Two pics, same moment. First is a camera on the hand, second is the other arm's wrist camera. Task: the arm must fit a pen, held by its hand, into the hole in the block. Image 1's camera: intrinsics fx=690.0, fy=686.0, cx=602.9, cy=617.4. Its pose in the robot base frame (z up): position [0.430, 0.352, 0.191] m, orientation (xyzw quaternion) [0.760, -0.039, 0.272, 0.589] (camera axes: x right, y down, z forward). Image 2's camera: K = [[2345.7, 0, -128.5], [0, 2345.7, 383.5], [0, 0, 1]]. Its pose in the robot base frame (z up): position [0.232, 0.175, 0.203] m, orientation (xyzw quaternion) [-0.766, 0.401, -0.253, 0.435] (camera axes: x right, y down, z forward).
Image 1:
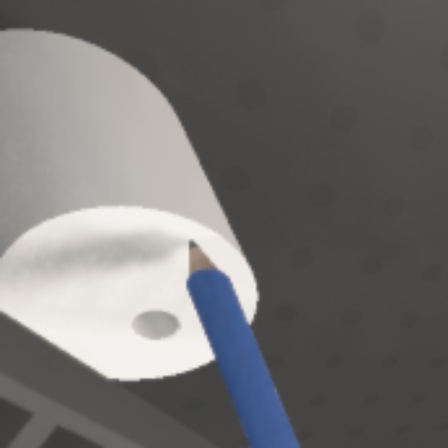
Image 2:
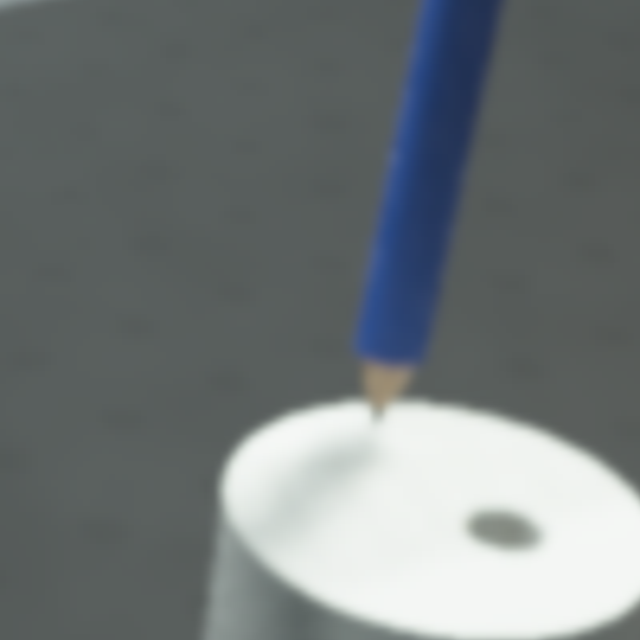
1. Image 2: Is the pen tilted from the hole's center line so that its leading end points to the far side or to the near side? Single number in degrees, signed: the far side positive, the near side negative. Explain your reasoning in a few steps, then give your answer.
Leading end at [375, 422]
30 mm back along its center line: [429, 165]
If it were straight, that would be at [420, 157]
The difference has a component of 6.4 px to the near side
At about 4.07 px/mm, that's 6.4 / 4.07 = 1.6 mm
Its back end leans asin(1.6 / 30) = 3° that way, so its leading end points to the far side
Answer: 3

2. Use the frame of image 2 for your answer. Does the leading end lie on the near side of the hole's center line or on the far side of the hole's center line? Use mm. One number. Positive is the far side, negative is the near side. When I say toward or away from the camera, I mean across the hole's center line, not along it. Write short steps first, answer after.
Image 2: leading end at [375, 422], hole at [505, 529]
Image 1: leading end at [191, 241], hole at [156, 326]
Let g be the gap along the axis, d the offset away from image 2's camera, and s the offset to the right in image 2
s ≈ -14.3 mm
In image 2 it looks 8.1 mm out along the axis: 0.86 g + 0.52 d + 0.02 s = 8.1
In image 1 it looks 10.8 mm across the axis (right is positive): 0.95 d + 0.3 s = 10.8
Solving: g = 0.1 mm, d = 15.9 mm
Answer: 15.9

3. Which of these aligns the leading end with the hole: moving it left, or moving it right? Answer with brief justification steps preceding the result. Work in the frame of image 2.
Leading end at [375, 422], hole at [505, 529]
Gap along the axis ≈ 0.2 mm
Pushed straight in, it lands at [375, 424]
Its miss has a component of 147.3 px left
Scale that way ≈ 10.28 px/mm
Offset = 147.3 / 10.28 = 14.3 mm
Answer: Right

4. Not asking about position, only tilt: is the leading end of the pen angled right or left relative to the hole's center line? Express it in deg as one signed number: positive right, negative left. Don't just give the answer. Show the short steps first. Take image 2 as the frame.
Leading end at [375, 422]
30 mm back along its center line: [429, 165]
If it were straight, that would be at [420, 157]
The difference has a component of 10.9 px right
At about 10.54 px/mm, that's 10.9 / 10.54 = 1.0 mm
Its back end leans asin(1.0 / 30) = 2° that way, so its leading end points left
Answer: -2

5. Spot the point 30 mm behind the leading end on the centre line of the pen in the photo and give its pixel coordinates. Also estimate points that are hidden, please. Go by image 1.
[251, 388]

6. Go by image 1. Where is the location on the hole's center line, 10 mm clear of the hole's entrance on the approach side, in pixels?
[174, 368]

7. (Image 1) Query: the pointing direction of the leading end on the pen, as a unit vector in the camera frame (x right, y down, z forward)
[-0.41, -0.90, 0.13]

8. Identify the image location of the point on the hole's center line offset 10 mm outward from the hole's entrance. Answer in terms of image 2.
[523, 440]

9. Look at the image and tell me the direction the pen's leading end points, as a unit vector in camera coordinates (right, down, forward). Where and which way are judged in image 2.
[-0.06, 0.84, 0.54]

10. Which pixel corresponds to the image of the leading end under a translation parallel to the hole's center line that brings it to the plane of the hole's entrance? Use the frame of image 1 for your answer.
[191, 240]

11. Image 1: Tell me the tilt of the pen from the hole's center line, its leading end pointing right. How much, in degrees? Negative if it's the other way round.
2

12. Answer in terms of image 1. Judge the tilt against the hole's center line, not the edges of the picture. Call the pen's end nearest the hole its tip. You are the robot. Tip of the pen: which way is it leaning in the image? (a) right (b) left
a
